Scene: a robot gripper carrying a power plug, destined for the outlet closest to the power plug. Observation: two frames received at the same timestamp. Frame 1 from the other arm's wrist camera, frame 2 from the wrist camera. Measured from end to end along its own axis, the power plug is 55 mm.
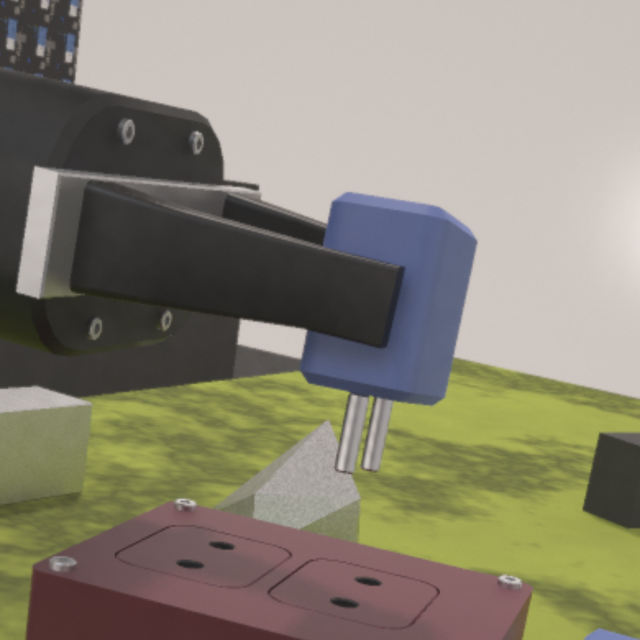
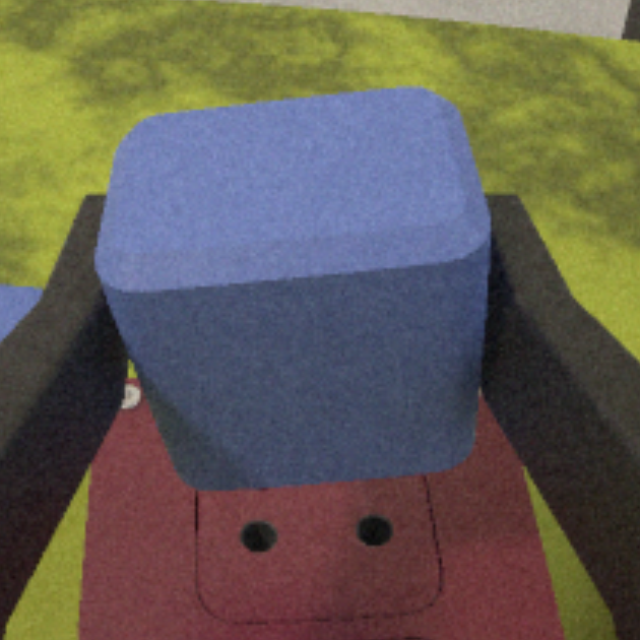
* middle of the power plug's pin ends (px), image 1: (357, 471)
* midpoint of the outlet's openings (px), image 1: (356, 591)
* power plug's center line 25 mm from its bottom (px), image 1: (380, 355)
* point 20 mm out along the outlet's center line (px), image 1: (371, 503)
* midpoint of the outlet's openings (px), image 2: (317, 533)
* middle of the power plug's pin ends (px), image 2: (331, 473)
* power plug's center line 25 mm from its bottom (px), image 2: (315, 364)
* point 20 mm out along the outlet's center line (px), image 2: (324, 470)
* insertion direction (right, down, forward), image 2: [0.00, 0.77, 0.64]
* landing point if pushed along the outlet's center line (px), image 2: (320, 556)
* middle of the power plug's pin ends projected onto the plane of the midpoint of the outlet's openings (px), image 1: (337, 587)
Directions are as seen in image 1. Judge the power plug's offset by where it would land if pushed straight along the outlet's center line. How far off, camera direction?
0.8 mm too far from the camera.
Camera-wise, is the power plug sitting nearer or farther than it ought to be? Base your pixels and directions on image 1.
farther
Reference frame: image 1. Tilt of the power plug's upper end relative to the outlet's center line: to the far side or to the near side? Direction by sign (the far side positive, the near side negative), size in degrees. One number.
+8
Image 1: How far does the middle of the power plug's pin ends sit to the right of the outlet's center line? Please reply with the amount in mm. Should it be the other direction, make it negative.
-4.3
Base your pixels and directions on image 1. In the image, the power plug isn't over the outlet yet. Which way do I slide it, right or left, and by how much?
Right, 4.3 mm
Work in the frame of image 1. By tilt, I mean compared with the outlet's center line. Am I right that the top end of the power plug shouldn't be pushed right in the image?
Yes
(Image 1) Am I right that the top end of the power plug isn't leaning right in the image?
No
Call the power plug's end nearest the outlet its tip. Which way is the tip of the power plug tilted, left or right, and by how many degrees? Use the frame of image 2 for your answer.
Right, 8 degrees
